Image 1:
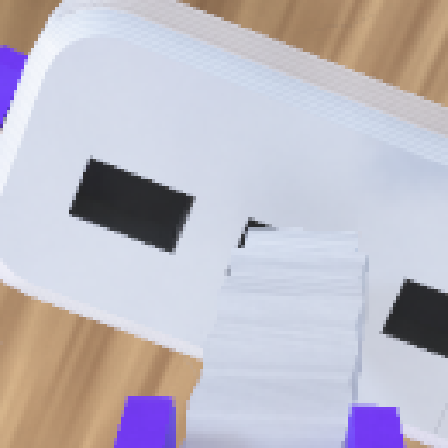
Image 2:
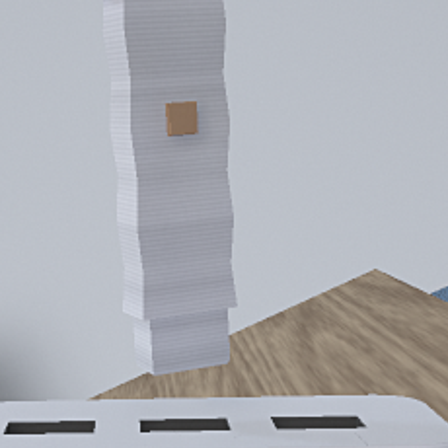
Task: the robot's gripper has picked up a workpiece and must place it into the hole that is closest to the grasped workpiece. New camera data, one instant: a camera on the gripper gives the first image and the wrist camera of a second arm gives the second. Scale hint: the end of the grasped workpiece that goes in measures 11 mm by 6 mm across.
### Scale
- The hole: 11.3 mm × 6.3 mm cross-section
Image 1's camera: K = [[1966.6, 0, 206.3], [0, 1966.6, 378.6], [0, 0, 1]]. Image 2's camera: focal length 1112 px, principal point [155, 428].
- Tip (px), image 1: [303, 256]
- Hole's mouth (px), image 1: [289, 265]
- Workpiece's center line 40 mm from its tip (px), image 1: [271, 432]
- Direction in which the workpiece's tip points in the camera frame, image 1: [0.11, -0.41, 0.90]
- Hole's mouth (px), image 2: [184, 424]
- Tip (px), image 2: [182, 365]
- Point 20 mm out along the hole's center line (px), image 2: [183, 271]
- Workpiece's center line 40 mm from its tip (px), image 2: [165, 46]
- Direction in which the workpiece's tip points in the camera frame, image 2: [0.06, 0.95, 0.30]
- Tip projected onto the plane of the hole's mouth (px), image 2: [183, 418]
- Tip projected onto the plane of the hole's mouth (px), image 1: [303, 234]
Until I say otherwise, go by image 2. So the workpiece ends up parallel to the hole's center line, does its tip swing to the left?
Yes
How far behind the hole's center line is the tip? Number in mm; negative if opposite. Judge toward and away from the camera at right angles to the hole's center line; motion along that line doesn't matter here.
4
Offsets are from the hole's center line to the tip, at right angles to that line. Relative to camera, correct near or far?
Near
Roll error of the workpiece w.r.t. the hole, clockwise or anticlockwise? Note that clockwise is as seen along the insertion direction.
Anticlockwise
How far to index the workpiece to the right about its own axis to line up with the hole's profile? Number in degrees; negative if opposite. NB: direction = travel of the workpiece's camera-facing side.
-21
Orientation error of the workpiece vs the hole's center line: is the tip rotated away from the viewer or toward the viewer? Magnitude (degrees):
Away, 3 deg
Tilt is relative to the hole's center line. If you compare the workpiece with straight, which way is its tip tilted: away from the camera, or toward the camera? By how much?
Away from the camera, 3 degrees
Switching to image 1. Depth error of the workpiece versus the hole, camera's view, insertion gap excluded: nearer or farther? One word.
nearer
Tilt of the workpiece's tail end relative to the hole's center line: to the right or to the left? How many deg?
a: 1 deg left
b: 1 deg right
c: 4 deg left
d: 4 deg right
c
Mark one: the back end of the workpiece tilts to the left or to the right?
left
